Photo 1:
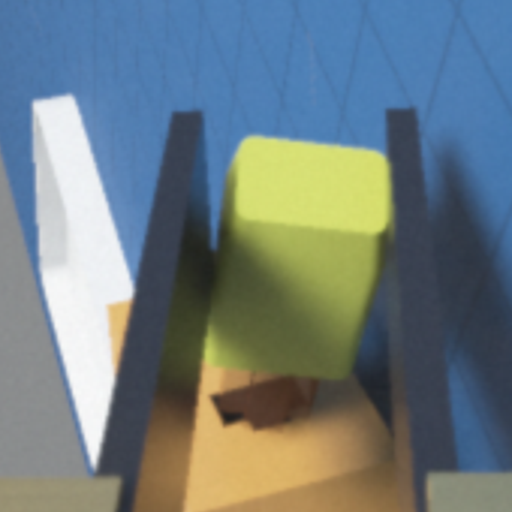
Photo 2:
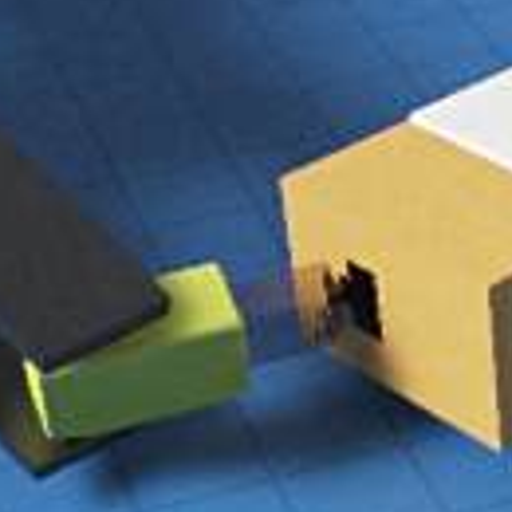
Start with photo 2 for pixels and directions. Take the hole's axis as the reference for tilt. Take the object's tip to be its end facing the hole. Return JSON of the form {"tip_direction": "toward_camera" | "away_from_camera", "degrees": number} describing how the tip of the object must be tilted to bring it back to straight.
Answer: {"tip_direction": "away_from_camera", "degrees": 18}
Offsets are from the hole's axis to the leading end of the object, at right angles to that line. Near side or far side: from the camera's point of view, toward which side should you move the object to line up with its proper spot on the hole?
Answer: Near side
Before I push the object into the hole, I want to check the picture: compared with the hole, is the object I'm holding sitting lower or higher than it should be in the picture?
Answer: higher
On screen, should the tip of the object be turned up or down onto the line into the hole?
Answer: up
